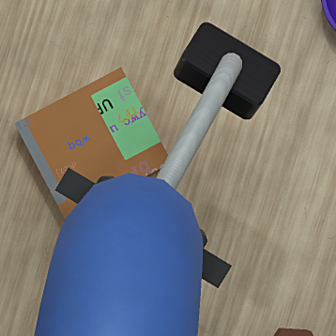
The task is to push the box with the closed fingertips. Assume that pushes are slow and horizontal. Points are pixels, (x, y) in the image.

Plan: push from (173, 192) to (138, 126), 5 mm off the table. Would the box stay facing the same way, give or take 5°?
No.
